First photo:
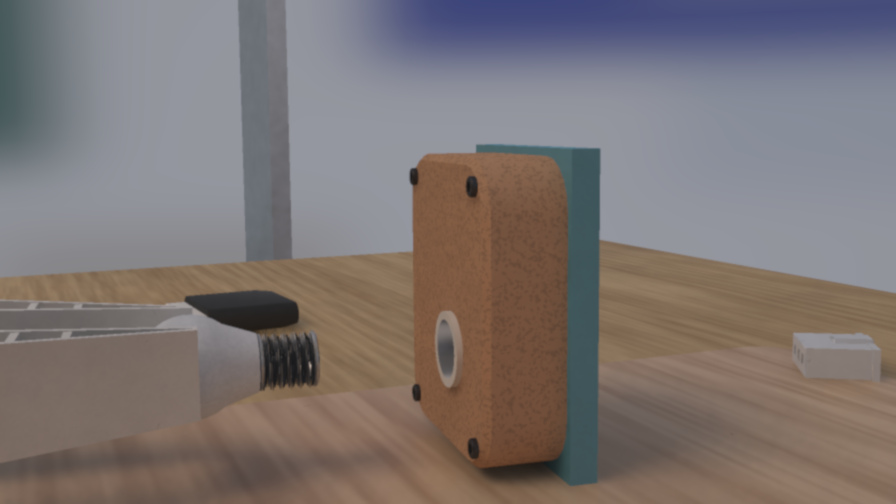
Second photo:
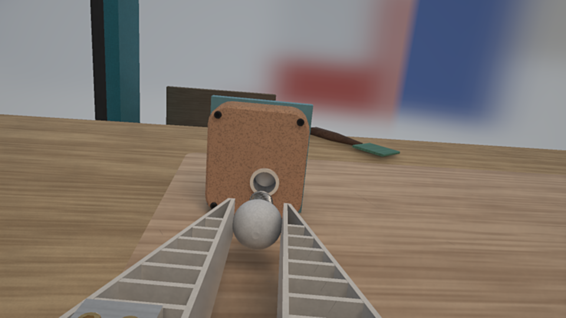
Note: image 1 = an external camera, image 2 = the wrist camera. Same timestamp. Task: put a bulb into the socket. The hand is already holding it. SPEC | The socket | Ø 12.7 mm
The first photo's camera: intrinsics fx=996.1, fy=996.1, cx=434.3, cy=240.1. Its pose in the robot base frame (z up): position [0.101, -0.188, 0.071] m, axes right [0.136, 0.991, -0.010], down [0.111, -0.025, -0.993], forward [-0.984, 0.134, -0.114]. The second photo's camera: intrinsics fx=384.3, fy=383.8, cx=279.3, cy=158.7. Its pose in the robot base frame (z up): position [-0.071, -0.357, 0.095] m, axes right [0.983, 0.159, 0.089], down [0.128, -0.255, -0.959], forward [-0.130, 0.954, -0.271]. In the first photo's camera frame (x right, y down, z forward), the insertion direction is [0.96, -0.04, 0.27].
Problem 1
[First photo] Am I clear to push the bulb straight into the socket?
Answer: Yes. It's lined up and straight, so guide it straight in.
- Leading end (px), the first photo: (315, 358)
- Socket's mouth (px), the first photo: (445, 349)
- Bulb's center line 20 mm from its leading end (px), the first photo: (216, 365)
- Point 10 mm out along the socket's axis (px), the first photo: (400, 352)
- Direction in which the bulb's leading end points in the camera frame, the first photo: [0.96, -0.04, 0.28]
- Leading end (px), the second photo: (261, 201)
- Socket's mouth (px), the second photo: (264, 182)
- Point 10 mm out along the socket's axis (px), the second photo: (263, 189)
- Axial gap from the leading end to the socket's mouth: 27.9 mm
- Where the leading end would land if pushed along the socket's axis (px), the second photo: (264, 182)
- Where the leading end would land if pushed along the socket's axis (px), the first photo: (445, 349)
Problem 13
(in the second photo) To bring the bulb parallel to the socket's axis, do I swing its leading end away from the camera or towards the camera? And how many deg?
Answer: 0 degrees
